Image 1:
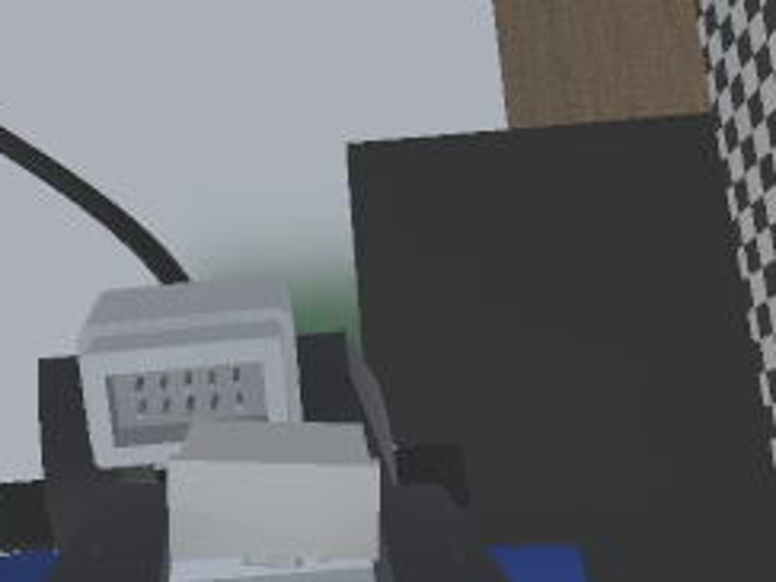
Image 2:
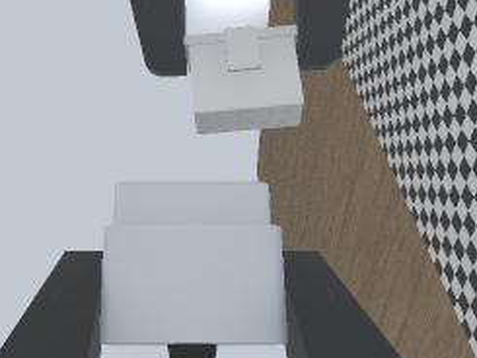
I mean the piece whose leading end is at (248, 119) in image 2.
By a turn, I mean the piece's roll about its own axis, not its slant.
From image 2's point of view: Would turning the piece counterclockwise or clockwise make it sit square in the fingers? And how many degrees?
0°

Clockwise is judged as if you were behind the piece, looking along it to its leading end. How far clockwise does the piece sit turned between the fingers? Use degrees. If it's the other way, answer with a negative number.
0
